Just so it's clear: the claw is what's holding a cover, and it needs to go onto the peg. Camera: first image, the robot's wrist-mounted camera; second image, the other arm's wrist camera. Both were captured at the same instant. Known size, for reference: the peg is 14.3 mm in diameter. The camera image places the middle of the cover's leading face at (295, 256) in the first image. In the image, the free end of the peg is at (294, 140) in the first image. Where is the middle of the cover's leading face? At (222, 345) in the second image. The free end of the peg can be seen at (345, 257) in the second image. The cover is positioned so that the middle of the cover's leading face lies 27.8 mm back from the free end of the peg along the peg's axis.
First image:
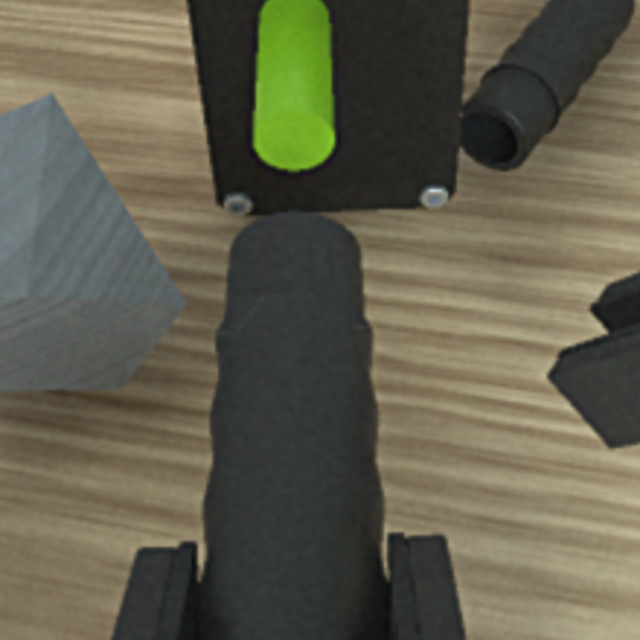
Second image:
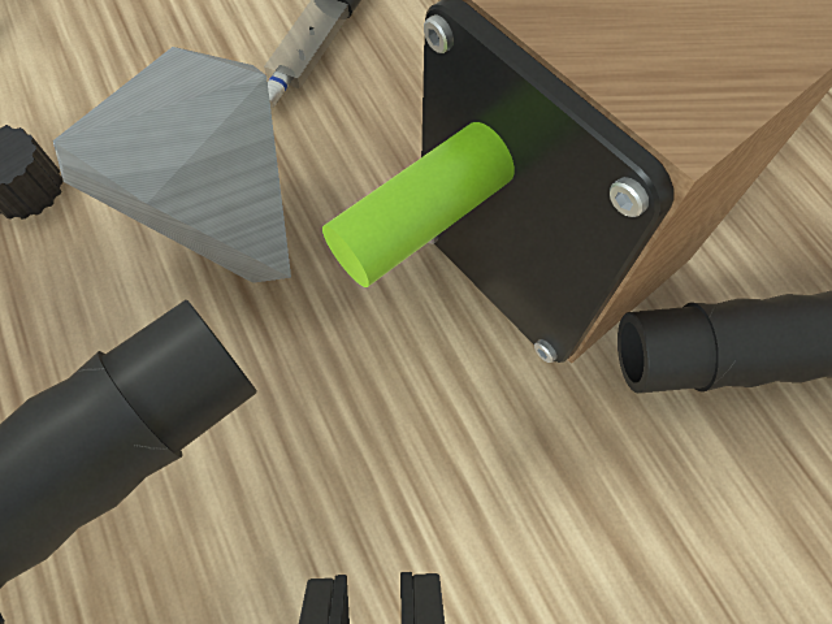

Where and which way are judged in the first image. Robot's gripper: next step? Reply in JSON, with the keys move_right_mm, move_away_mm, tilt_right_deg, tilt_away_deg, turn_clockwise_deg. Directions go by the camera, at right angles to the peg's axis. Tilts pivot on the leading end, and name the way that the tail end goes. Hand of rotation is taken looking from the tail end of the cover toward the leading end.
{"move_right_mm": -0.3, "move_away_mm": 0.4, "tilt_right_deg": 0, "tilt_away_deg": 0, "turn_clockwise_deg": 0}
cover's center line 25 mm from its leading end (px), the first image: (294, 393)
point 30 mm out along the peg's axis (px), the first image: (293, 269)
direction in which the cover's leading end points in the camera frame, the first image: [-0.04, -0.65, 0.76]
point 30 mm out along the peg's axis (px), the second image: (212, 352)
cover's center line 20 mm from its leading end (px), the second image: (123, 416)
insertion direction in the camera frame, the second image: [0.76, -0.59, 0.27]
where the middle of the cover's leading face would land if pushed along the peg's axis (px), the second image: (346, 257)
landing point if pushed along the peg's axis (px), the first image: (295, 138)
